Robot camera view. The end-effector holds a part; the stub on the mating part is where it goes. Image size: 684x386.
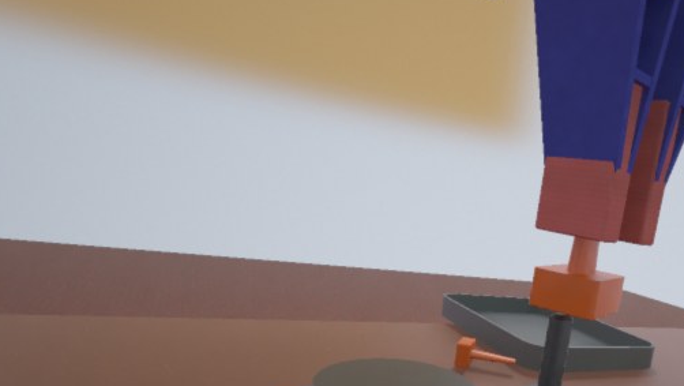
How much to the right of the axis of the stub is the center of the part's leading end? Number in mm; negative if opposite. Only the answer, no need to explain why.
+2.7
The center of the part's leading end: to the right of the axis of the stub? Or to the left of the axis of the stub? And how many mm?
right, 2.7 mm
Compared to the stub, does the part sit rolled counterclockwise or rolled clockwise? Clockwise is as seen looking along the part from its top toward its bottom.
counterclockwise
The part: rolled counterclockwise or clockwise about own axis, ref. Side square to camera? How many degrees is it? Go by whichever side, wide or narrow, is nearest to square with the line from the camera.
clockwise, 22°
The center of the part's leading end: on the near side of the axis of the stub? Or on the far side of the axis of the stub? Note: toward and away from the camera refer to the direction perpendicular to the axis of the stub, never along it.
near side
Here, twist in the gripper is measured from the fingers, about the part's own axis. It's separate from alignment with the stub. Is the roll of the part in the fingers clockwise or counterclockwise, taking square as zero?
counterclockwise
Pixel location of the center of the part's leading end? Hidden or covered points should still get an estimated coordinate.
(574, 308)
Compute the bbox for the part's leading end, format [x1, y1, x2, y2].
[526, 296, 619, 321]
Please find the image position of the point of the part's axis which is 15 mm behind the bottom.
(585, 246)
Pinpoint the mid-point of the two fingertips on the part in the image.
(595, 237)
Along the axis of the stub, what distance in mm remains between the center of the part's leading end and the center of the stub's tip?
2.7 mm
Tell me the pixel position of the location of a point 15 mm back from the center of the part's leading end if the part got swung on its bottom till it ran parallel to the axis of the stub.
(586, 246)
